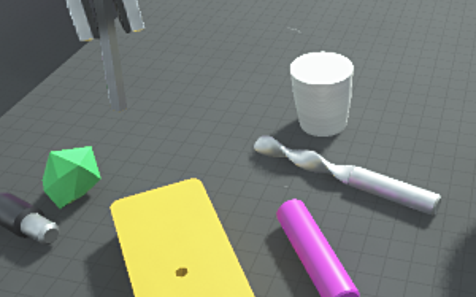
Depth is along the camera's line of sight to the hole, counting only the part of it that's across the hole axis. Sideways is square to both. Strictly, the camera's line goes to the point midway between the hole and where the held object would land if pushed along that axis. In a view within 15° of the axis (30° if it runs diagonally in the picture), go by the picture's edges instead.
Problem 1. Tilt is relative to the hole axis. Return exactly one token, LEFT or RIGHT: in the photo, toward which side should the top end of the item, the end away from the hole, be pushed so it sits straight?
LEFT
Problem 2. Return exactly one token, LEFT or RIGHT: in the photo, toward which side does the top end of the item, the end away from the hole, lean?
RIGHT
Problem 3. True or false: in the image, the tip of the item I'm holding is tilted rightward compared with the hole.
False
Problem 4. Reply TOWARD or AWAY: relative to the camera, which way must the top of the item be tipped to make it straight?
TOWARD
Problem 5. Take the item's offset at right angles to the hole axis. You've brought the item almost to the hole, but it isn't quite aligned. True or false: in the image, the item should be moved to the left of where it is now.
False
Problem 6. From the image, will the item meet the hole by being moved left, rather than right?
No
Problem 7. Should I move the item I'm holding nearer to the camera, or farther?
I should move it nearer.
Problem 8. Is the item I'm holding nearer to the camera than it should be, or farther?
It's farther than it should be.
